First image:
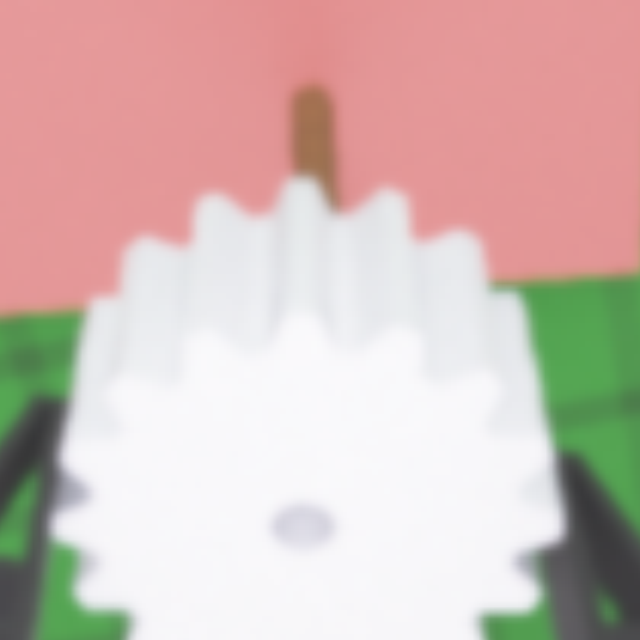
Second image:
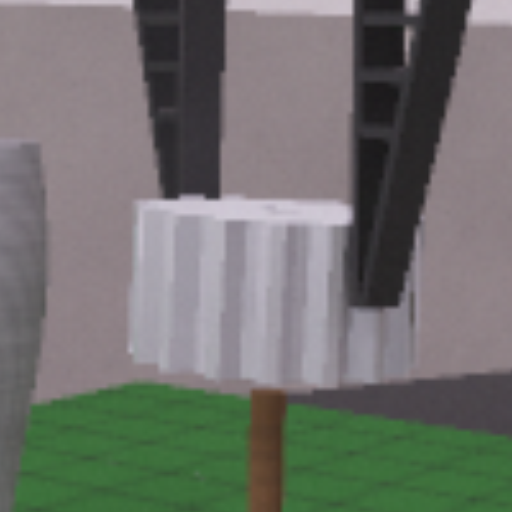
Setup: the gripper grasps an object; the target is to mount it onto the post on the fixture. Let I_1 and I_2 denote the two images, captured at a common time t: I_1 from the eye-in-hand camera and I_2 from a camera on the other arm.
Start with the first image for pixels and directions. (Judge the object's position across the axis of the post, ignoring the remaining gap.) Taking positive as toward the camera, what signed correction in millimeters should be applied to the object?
-1.4 mm
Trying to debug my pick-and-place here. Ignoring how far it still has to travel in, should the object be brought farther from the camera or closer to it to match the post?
Farther
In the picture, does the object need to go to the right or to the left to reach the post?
It needs to go to the right.
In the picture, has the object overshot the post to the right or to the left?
It has overshot to the left.
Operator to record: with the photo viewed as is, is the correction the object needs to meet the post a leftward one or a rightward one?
Rightward
